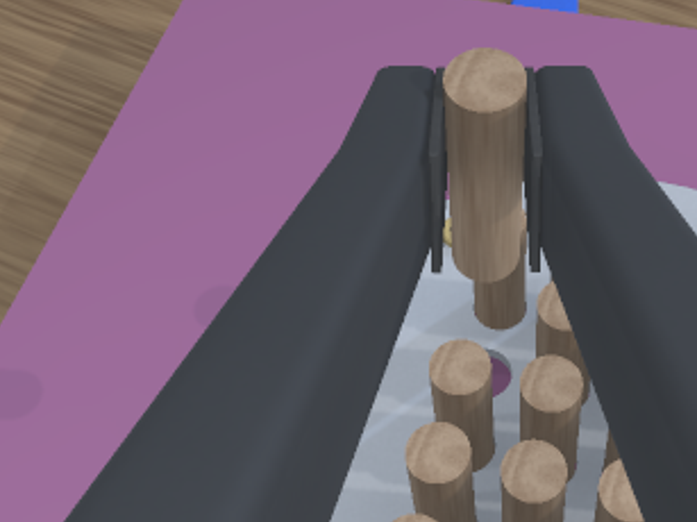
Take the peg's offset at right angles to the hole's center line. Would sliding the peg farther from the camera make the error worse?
No
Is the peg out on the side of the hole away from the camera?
No
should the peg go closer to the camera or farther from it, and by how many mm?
farther from the camera, 6.7 mm
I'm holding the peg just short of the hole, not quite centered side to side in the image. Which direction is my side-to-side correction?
Leftward.
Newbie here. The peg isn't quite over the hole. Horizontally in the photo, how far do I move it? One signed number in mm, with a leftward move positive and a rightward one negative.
+1.0 mm
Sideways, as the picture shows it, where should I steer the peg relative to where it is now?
Further left
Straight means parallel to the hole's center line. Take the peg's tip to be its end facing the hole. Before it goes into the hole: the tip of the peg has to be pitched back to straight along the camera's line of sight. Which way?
Toward the lens
